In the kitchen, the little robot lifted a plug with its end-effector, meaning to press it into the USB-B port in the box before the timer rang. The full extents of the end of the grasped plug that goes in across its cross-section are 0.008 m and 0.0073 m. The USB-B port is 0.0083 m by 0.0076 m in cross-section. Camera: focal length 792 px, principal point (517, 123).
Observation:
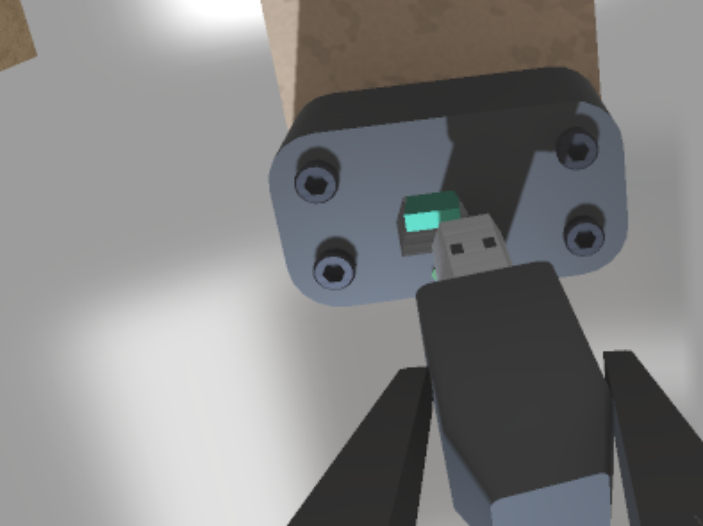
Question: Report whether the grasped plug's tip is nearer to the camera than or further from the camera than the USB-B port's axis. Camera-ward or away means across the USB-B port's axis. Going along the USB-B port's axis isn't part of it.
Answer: further
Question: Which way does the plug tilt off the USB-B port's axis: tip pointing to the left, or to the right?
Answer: left
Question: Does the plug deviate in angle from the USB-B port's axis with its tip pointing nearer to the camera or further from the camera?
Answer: nearer
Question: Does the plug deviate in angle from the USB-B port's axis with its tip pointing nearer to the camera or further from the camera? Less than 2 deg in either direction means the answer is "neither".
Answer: nearer
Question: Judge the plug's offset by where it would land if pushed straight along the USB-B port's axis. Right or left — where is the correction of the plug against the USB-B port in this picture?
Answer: Left
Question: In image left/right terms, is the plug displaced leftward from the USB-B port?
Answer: No
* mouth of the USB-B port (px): (432, 223)
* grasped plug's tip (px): (466, 243)
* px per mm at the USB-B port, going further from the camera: 7.8
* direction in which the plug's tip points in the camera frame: [-0.23, -0.44, 0.87]
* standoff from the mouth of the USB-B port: 2.0 mm
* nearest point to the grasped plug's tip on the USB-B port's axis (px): (432, 231)
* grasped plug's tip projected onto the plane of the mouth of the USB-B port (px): (466, 235)
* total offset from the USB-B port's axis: 4.2 mm
